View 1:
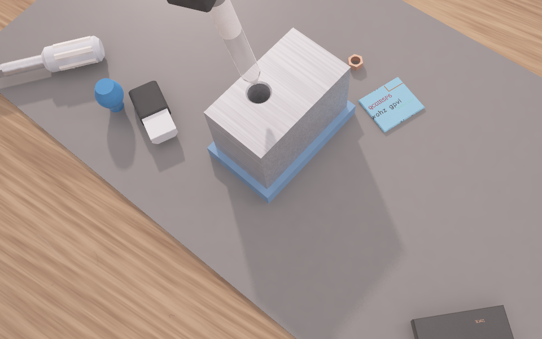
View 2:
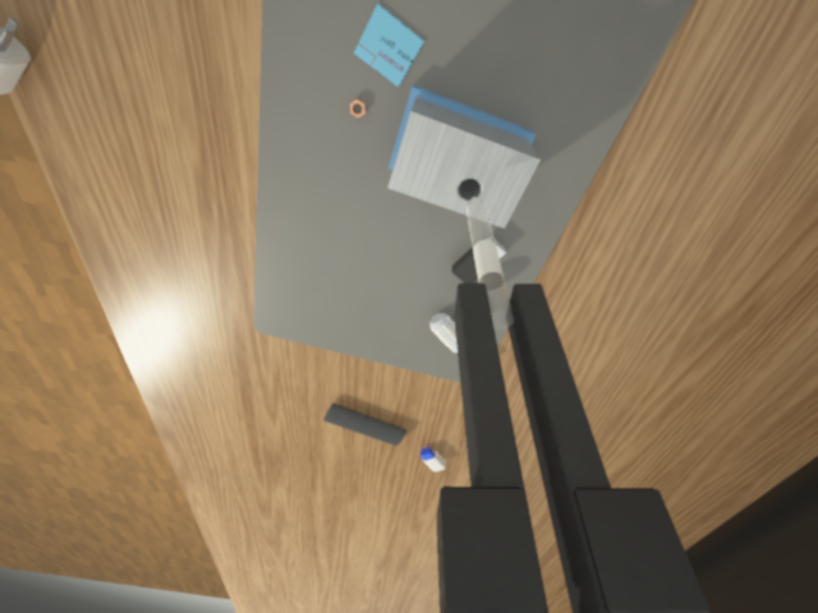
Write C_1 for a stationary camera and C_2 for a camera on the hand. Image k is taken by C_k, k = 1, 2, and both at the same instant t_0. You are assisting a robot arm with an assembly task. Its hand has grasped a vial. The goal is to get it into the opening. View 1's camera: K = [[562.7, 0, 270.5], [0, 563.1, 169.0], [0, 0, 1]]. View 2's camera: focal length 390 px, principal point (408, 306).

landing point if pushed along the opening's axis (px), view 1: (257, 95)
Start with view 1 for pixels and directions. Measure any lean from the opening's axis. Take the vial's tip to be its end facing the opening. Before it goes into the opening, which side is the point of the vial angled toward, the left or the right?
It's angled toward the right.
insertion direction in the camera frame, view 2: [0.08, -0.60, 0.79]
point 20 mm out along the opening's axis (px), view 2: (471, 203)
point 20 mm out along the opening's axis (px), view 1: (255, 73)
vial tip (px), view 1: (255, 82)
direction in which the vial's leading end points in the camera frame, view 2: [0.01, -0.71, 0.70]
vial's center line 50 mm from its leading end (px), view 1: (229, 28)
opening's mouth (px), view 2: (469, 190)
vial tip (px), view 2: (474, 198)
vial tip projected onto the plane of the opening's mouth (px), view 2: (473, 190)
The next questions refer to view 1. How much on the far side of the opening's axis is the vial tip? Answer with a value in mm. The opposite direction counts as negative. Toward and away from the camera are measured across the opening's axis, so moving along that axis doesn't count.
-1.5
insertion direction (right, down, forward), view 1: [0.07, 0.41, 0.91]
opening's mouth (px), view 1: (258, 92)
